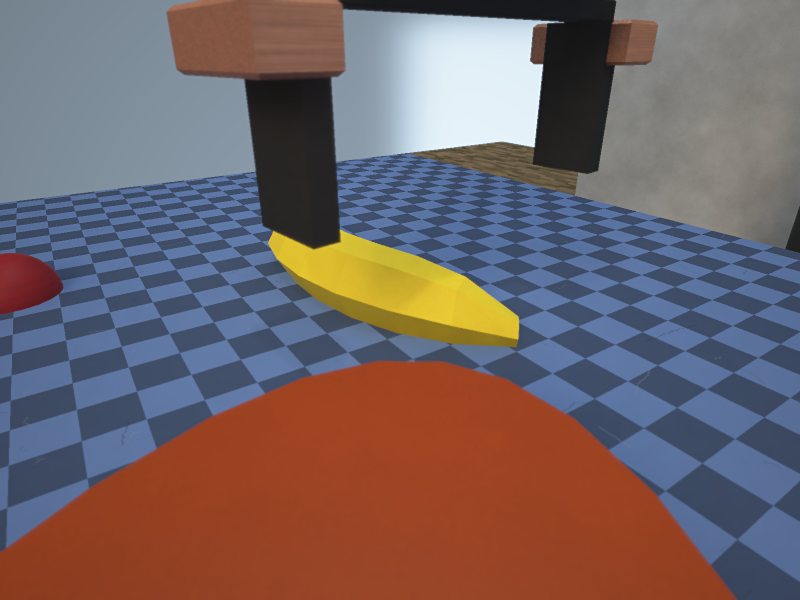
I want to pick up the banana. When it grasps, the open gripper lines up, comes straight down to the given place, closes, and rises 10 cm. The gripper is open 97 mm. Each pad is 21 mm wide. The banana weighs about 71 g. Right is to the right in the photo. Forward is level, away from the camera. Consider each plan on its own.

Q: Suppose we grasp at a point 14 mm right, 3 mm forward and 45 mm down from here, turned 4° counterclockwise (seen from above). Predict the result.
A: It slips out as the fingers close.

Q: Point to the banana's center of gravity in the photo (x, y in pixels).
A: [344, 265]

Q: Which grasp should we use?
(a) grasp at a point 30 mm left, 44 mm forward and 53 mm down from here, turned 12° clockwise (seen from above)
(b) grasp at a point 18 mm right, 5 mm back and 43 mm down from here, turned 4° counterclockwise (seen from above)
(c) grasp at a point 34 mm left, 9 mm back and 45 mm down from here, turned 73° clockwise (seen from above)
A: (a)
